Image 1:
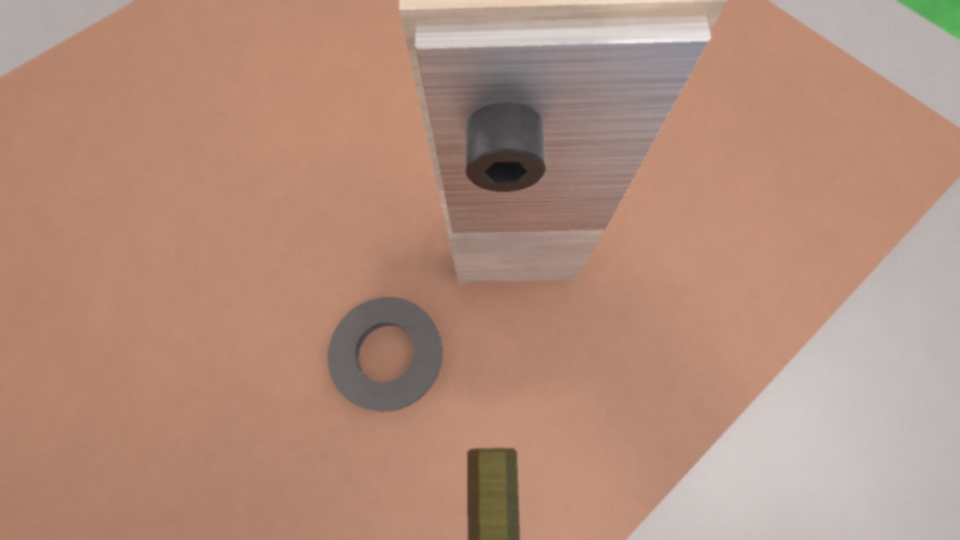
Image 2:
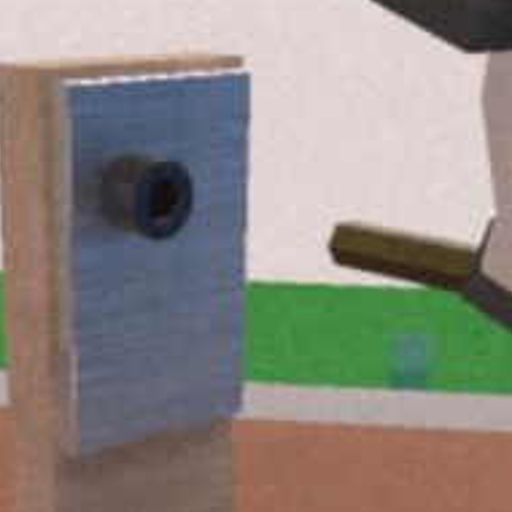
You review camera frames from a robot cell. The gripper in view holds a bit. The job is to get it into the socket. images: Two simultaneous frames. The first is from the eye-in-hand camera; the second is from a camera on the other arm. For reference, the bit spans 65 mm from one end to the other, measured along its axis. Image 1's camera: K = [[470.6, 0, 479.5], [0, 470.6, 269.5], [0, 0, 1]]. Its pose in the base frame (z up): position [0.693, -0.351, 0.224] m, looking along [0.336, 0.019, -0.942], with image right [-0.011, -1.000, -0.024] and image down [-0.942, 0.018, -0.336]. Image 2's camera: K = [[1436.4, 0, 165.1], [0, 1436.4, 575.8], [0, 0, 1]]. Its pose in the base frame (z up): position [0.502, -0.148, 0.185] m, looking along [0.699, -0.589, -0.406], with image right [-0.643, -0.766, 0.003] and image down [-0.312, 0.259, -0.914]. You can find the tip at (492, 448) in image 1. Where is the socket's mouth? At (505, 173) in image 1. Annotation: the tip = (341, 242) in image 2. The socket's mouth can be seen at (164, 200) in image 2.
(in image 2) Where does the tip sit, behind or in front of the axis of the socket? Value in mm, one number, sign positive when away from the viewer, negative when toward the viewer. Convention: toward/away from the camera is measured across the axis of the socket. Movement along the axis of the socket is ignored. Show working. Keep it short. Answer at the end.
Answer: Image 2: tip at (341, 242), socket at (164, 200)
Image 1: tip at (492, 448), socket at (505, 173)
Let g be the gap along the axis, d the offset away from image 2's camera, and s the offset downward in image 2
s ≈ 1.2 mm
In image 2 it looks 34.6 mm out along the axis: 0.65 g + 0.76 d = 34.6
In image 1 it looks -4.2 mm across the axis (right is positive): 0.96 d - 0.29 s = -4.2
Solving: g = 57.9 mm, d = -4.0 mm
Final answer: -4.0
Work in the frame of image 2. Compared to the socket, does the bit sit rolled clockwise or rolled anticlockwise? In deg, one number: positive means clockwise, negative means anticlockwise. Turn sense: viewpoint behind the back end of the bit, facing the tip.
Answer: 0
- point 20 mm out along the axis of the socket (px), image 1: (508, 256)
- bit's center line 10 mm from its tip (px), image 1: (493, 509)
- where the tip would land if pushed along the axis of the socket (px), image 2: (149, 202)
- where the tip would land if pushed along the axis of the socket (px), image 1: (487, 173)
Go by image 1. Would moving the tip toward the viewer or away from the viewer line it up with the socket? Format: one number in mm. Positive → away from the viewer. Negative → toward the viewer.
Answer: -0.1
